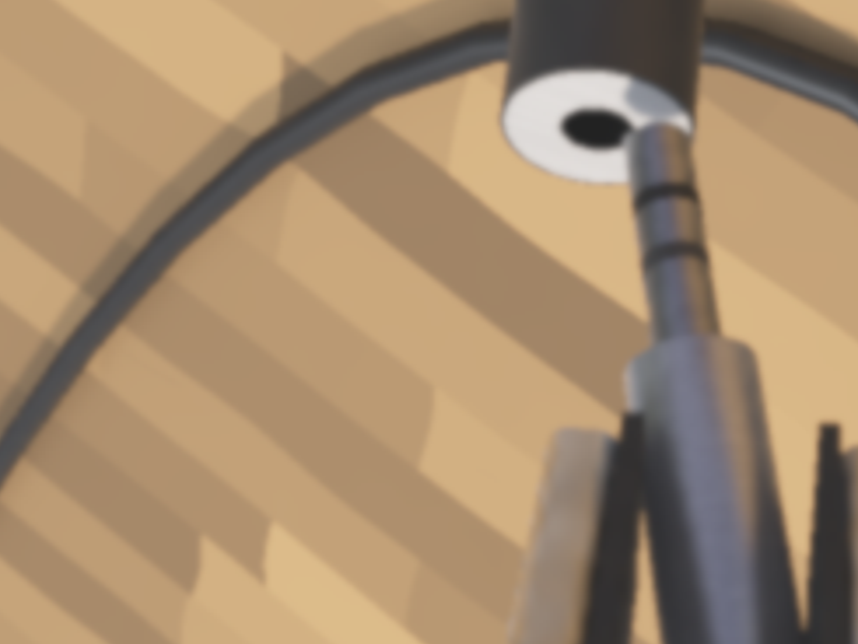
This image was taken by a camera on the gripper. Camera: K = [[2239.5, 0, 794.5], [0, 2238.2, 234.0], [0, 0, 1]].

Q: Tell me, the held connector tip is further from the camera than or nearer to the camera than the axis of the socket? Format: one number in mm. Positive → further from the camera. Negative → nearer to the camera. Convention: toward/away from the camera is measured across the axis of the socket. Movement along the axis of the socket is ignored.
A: -2.4
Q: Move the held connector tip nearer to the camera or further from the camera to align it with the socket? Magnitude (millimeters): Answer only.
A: 2.4 mm further
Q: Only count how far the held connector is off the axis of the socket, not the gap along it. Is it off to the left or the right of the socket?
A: right
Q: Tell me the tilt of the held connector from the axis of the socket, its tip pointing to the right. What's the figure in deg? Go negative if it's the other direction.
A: -11
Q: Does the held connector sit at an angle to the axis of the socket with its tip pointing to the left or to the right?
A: Left
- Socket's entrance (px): (597, 128)
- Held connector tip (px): (655, 134)
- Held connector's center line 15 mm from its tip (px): (694, 388)
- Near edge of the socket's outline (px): (599, 105)
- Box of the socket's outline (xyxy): [558, 105, 636, 151]
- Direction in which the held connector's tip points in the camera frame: [-0.16, -0.83, 0.54]
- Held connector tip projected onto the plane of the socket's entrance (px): (658, 106)
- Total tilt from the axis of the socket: 11 degrees
